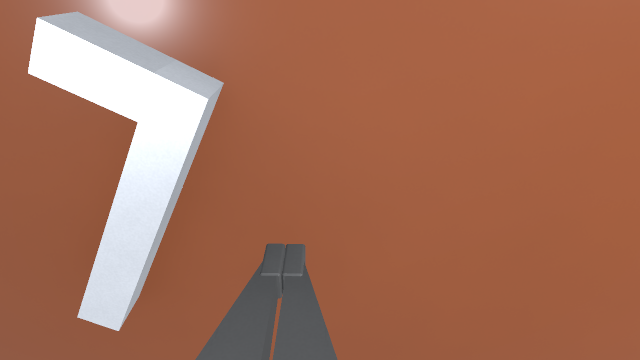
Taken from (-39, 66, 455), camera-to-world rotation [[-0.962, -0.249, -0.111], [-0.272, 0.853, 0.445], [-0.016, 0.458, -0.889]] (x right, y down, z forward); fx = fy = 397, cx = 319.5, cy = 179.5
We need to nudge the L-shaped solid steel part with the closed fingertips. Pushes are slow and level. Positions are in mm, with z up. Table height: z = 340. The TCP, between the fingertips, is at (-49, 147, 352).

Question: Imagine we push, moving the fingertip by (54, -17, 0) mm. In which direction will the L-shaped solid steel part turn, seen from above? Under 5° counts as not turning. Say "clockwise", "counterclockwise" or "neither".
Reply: counterclockwise

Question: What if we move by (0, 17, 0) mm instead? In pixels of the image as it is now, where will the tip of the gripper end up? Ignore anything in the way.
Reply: (274, 292)
